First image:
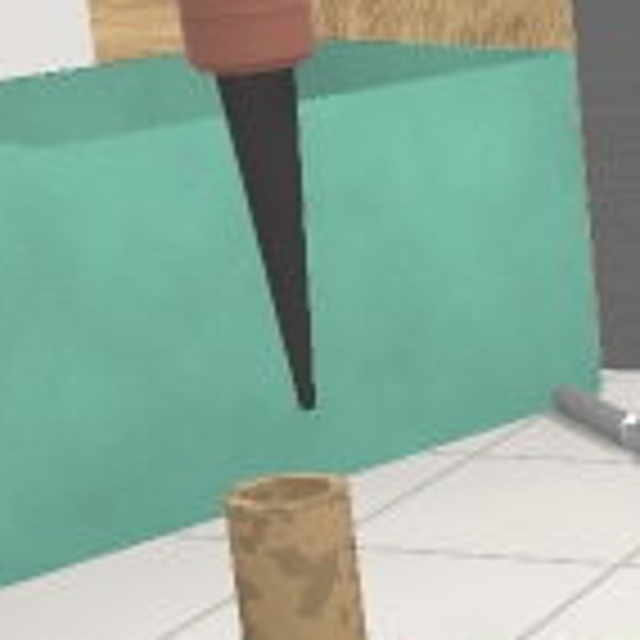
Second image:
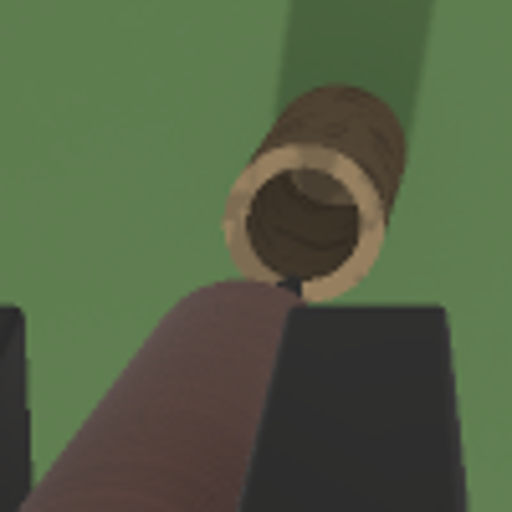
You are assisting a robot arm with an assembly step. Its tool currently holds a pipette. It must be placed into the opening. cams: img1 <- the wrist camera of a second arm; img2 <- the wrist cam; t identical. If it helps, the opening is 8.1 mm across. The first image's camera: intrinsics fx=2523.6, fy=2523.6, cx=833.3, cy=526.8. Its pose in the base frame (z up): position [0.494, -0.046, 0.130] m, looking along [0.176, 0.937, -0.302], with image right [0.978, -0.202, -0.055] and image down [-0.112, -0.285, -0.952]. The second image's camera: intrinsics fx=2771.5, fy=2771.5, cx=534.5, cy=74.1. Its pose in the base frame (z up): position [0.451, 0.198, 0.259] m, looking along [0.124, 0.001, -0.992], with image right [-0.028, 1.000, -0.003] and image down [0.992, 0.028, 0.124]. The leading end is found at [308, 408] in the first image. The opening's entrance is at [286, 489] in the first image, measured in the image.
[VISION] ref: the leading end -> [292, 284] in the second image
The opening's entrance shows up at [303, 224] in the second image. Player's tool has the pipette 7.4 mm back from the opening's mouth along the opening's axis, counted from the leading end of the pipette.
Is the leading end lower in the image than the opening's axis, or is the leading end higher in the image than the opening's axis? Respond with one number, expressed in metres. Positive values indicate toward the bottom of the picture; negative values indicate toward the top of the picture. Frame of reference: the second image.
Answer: 0.0028
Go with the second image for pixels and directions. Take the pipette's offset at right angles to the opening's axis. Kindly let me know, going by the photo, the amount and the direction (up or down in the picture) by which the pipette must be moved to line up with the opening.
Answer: Up, 2.8 mm
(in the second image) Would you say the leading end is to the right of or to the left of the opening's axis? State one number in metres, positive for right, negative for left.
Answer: -0.0002
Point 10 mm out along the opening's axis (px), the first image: [273, 384]
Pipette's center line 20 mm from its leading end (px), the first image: [274, 191]
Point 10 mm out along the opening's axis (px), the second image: [291, 250]
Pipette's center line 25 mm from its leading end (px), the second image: [255, 355]
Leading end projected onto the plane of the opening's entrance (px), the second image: [301, 263]
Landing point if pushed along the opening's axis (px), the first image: [317, 486]
